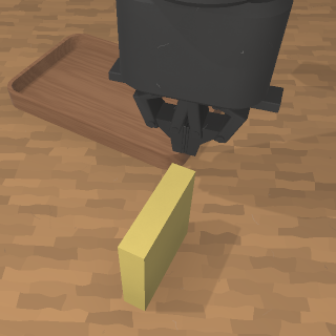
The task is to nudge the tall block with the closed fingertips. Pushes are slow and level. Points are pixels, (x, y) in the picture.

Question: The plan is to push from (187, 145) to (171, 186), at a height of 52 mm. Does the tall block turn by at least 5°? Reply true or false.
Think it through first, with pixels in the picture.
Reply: In the picture, it goes mostly down.
The center of mass is at (158, 238). Projected to the push's height, it's at (158, 220).
The push's line passes through the center of mass.
Pushing down, through the center of mass, slides it with almost no turn.
Answer: false
